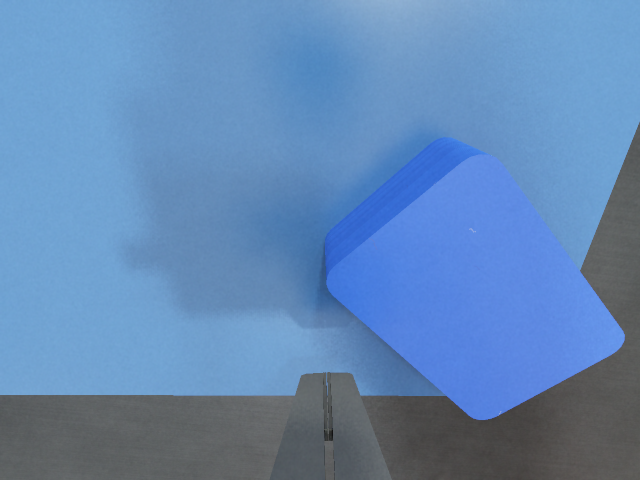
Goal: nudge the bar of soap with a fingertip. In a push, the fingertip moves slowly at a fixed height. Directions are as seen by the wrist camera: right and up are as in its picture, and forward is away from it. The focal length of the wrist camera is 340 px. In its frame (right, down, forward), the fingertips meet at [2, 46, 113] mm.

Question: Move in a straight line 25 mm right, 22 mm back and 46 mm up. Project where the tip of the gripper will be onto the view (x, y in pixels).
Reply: [421, 237]

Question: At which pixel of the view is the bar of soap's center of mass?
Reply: [466, 290]

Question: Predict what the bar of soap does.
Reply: It slides, and turns clockwise by about 35° (seen from above).
